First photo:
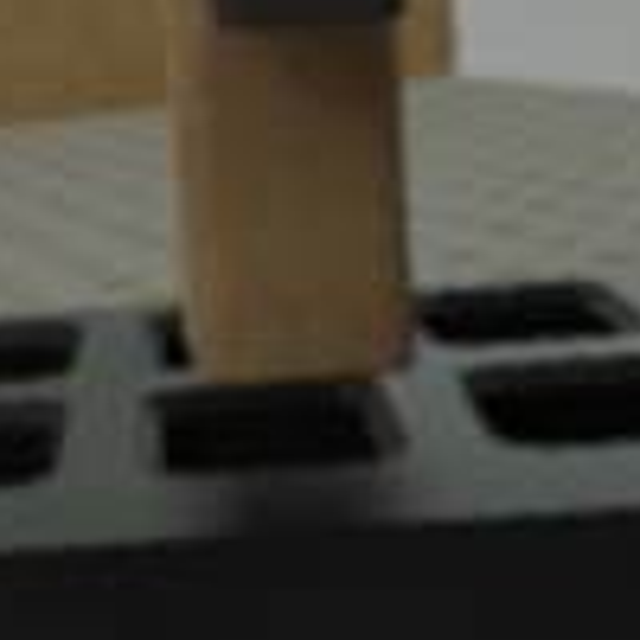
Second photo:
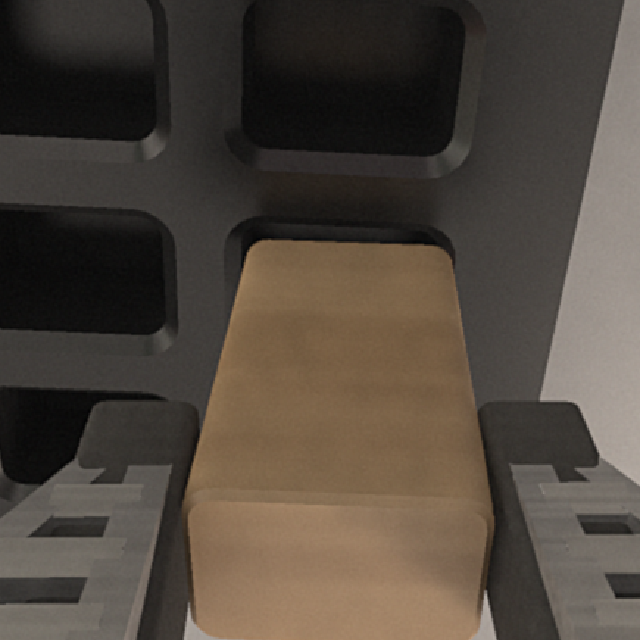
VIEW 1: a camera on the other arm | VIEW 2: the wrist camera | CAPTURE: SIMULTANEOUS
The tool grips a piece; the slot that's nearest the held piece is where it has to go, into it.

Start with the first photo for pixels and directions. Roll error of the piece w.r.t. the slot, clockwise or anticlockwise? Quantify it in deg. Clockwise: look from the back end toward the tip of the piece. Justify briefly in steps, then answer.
Across its tip, its midline runs from x=200, y=361 to x=389, y=345
Matched to the slot, that would run from x=200, y=360 to x=390, y=346
So it's rolled about 2° anticlockwise
Answer: 2° anticlockwise
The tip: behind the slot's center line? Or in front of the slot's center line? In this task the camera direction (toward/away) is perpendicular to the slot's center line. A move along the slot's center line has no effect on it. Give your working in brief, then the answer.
The first photo: tip at x=295, y=353, slot at x=265, y=421
The second photo: tip at x=347, y=301, slot at x=337, y=295
Let g be the gap along the axis, d the offset away from the first photo's camera, and s the offset to the right in the first photo
s ≈ 2.9 mm
In the first photo it looks 5.5 mm out along the axis: 0.97 g + 0.26 d = 5.5
In the second photo it looks 1.3 mm across the axis (right is positive): -0.99 d + 0.11 s = 1.3
Solving: g = 5.9 mm, d = -1.0 mm
Answer: in front
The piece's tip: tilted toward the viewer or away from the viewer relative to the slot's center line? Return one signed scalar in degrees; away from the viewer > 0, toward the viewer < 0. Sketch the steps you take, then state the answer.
If it were straight, the piece would be seen about 77° from end-on
It's seen about 79° from end-on
Its back end leans 79 - 77 = 2° away from the viewer, so its tip points toward the viewer
Answer: -2
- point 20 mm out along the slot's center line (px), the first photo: x=249, y=189
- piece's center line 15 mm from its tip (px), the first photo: x=283, y=175
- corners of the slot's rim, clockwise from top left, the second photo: x=239, y=228, x=442, y=238, x=427, y=356, x=239, y=348
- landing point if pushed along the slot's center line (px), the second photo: x=347, y=277
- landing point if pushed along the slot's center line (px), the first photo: x=299, y=422
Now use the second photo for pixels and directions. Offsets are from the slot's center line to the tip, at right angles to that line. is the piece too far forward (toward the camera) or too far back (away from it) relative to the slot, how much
too far forward, 2.7 mm
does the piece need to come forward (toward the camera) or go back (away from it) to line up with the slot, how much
back, 2.7 mm
